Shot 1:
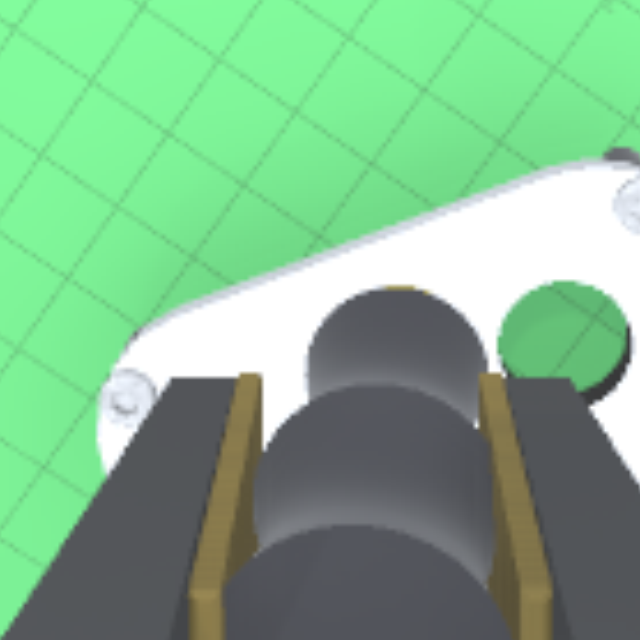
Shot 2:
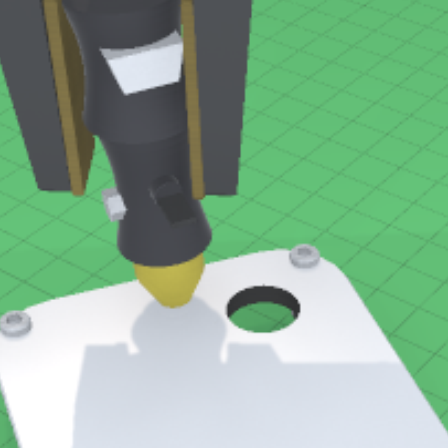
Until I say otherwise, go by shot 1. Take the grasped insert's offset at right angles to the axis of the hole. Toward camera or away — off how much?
4.8 mm toward the camera.

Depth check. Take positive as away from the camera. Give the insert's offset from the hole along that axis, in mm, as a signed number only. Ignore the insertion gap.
-4.8

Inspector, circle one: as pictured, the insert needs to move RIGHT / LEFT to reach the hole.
Right

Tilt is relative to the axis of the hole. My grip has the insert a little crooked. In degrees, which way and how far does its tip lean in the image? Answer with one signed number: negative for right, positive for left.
-3°

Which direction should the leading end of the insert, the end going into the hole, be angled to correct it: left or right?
left

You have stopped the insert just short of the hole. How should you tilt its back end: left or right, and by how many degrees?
Right, 3°
